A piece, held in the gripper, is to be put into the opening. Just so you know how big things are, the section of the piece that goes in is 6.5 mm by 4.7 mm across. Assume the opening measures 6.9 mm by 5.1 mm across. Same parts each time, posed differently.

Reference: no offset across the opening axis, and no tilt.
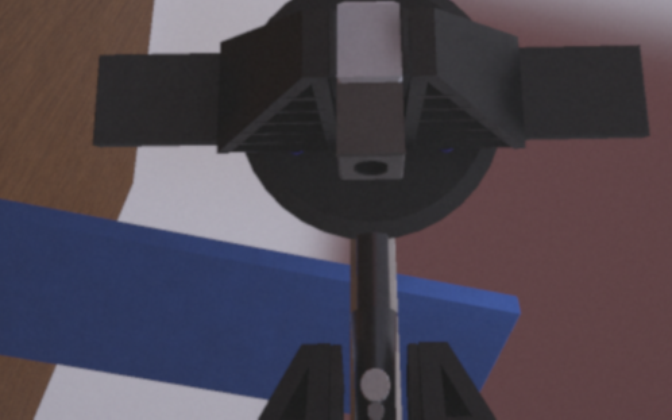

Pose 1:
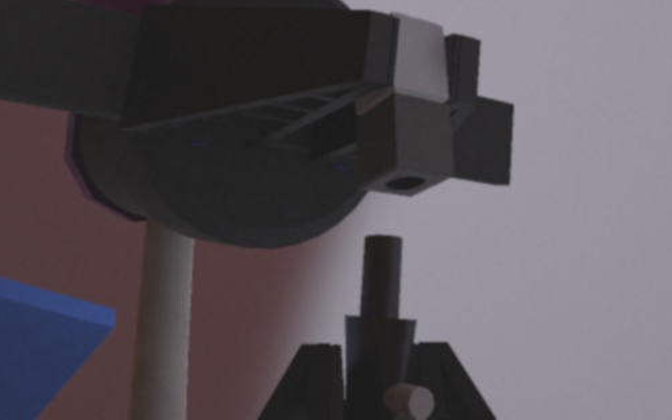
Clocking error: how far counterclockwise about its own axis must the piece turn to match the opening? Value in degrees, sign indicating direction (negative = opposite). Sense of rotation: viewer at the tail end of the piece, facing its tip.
-3
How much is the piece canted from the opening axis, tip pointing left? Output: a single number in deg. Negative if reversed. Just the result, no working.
-5
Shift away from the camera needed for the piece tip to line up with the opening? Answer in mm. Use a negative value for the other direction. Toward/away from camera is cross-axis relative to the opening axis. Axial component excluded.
2.2
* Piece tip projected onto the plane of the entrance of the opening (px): (381, 179)

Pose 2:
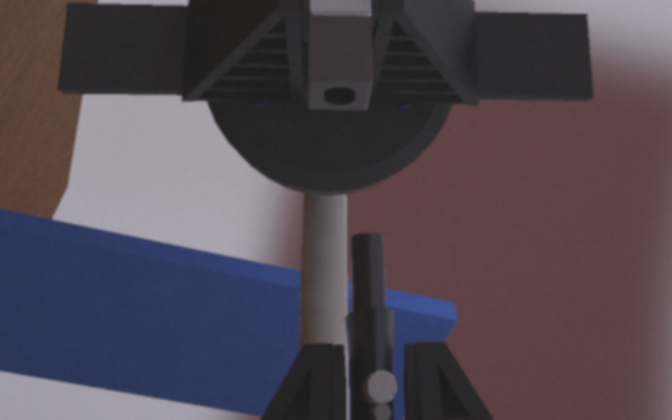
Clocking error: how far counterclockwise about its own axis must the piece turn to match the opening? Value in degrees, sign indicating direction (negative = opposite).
2
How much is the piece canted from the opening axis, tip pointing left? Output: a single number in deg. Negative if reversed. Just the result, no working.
1
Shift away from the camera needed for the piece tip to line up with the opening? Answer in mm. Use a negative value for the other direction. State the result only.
1.1
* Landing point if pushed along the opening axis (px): (364, 93)

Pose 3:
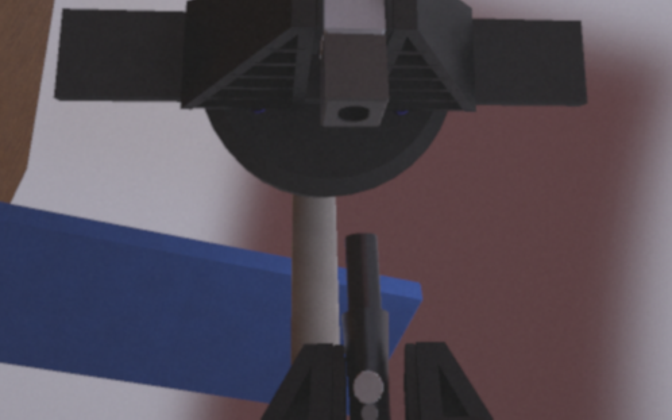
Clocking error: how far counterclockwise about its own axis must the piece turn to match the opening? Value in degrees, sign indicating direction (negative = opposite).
-7
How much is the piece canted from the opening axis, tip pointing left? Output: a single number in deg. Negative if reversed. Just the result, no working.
1
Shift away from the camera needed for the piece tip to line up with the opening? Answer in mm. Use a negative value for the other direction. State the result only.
3.6
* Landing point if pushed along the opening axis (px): (357, 105)

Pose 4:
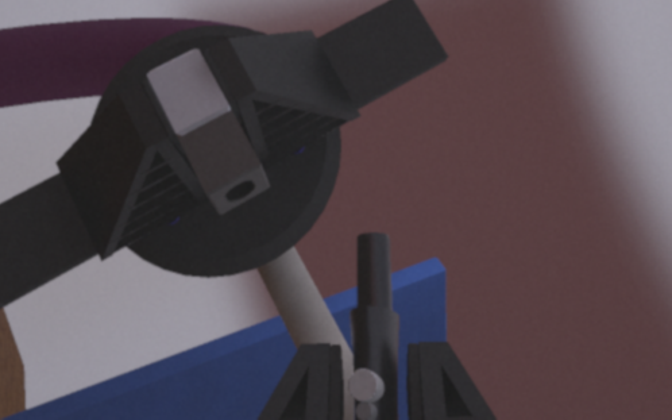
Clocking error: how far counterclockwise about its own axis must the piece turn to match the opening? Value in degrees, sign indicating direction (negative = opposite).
-8
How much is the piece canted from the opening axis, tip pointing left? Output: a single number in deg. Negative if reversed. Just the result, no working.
-30
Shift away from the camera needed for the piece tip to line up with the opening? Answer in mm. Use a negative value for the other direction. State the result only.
14.0
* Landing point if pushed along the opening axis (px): (303, 119)

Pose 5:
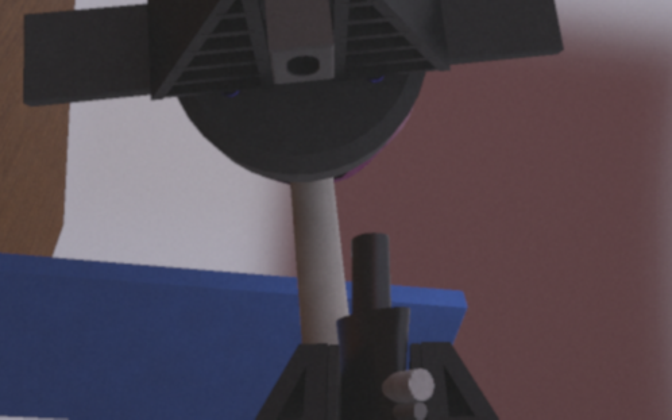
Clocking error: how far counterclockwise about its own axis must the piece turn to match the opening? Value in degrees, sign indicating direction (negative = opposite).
26
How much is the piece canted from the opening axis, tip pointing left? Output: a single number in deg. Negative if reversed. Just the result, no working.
-6
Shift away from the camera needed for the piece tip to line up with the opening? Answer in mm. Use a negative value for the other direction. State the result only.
-3.2
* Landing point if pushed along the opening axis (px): (348, 69)

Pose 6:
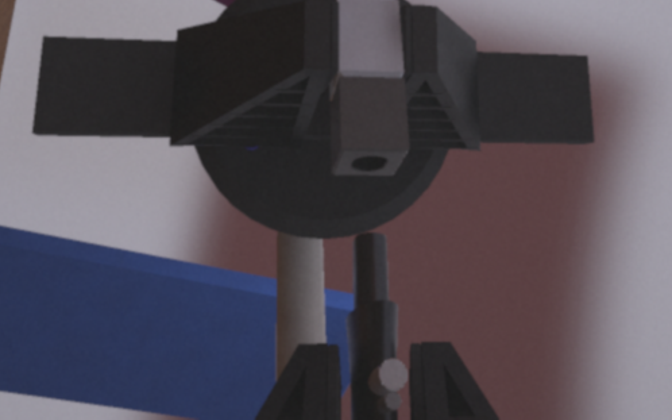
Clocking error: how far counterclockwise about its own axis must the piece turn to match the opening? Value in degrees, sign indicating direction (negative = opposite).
2
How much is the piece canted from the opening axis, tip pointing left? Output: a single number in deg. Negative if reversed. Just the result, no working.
-1
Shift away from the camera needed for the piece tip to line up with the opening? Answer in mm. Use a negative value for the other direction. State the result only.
-2.7
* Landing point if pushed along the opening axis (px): (366, 169)

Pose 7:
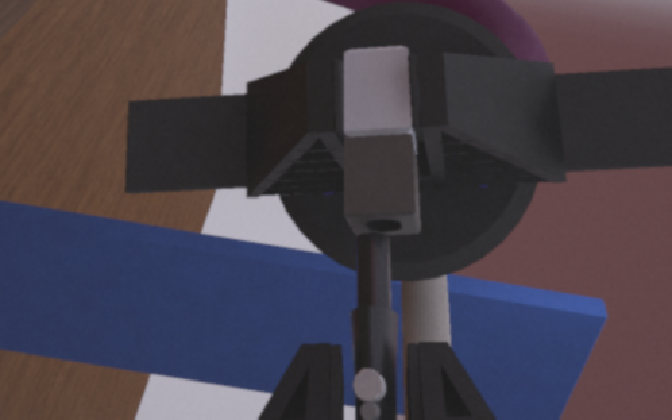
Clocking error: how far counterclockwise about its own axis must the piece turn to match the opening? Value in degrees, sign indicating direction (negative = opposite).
2
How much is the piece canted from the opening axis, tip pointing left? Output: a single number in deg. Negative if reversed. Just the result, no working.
0
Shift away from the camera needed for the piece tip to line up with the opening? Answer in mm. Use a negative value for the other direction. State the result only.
-1.2
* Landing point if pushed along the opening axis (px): (372, 228)
